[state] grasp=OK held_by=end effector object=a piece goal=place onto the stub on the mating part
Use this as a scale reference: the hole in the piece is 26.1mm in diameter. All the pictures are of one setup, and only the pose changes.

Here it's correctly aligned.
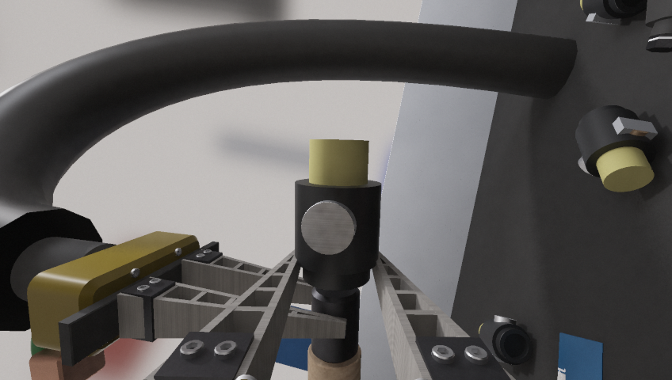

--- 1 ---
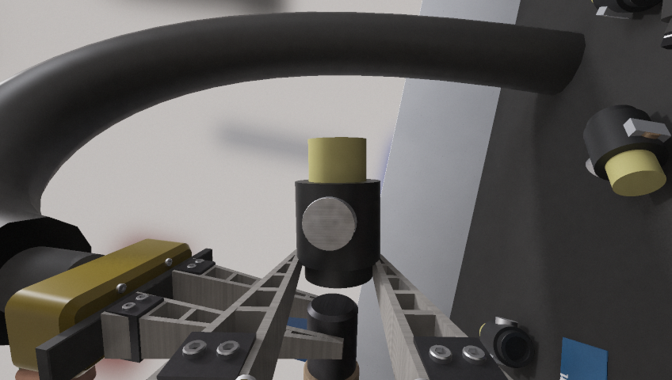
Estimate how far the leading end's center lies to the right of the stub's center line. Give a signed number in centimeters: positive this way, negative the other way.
0.27
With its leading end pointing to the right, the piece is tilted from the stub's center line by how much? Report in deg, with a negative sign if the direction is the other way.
2
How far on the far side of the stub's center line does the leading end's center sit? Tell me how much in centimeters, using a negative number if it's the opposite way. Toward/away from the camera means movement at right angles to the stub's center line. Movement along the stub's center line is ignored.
0.89
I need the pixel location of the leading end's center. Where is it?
[338, 274]

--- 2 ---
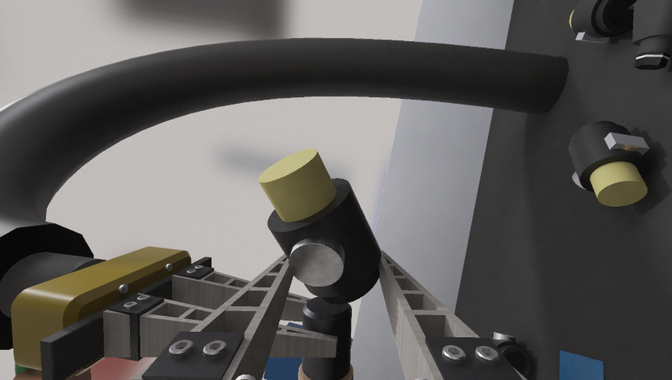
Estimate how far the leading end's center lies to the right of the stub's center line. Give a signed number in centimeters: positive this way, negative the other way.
1.14
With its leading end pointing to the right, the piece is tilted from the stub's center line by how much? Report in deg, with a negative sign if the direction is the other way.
25
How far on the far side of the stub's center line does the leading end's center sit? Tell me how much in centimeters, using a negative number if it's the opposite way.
0.57
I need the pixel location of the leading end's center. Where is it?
[349, 278]

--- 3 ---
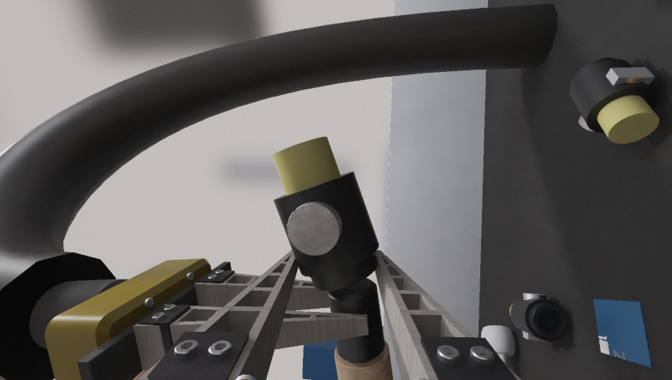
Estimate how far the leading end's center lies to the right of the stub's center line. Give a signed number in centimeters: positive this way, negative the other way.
-0.21
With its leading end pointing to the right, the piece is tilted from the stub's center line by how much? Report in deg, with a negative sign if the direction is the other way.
11
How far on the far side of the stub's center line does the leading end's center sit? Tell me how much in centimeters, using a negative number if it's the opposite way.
0.33
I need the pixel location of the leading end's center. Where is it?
[345, 274]

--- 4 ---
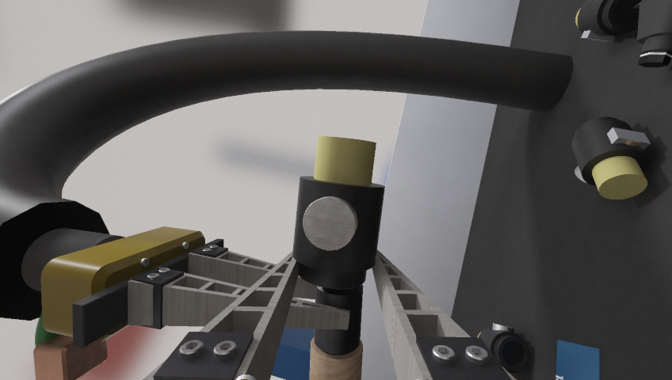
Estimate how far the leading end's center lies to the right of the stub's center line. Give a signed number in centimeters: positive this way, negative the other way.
-0.43
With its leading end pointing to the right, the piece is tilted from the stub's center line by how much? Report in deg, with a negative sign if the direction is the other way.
-4
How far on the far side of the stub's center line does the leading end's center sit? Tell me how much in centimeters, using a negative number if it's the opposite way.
-0.55
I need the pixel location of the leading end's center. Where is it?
[332, 274]

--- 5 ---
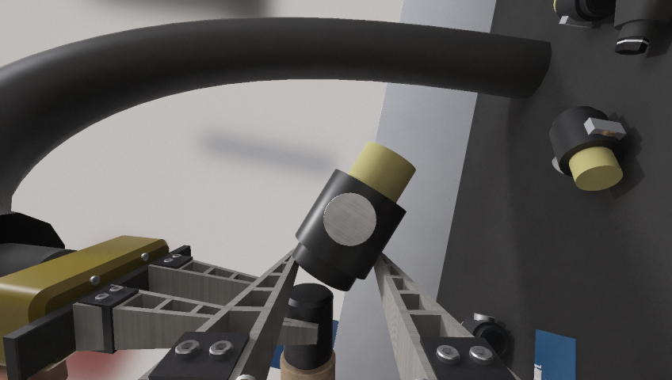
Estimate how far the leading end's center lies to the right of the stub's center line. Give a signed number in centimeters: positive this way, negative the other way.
0.62
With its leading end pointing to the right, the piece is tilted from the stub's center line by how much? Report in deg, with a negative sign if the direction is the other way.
-31
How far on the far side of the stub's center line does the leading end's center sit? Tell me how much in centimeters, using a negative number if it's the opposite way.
0.34
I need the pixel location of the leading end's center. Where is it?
[320, 271]

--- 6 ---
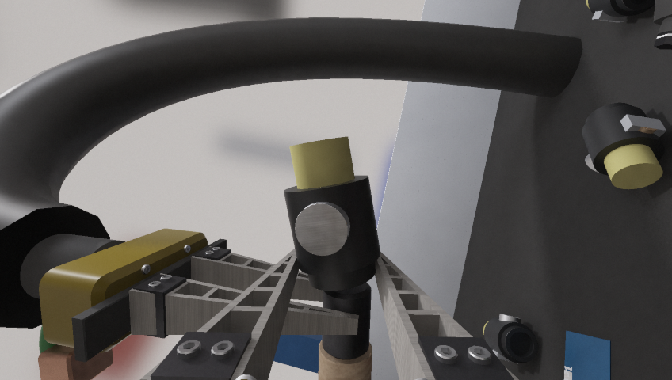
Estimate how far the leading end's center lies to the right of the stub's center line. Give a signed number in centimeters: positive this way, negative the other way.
-0.26
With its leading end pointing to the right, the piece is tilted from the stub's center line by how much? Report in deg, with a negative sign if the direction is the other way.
11
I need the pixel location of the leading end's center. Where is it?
[342, 275]

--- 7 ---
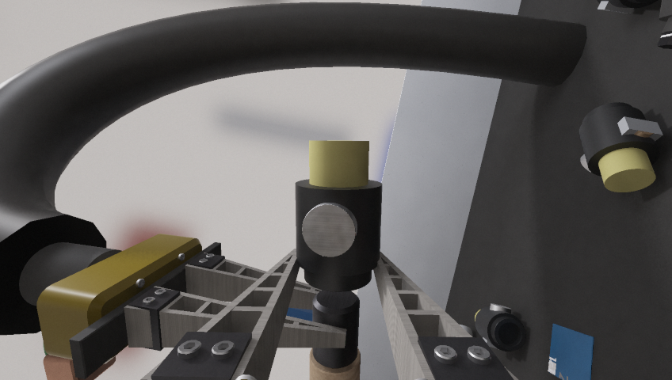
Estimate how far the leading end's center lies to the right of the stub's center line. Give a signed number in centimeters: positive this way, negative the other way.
0.05
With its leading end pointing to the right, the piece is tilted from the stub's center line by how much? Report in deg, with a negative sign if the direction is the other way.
1
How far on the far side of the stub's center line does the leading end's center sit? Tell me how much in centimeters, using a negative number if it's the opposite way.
-0.23
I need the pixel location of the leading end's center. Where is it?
[337, 276]
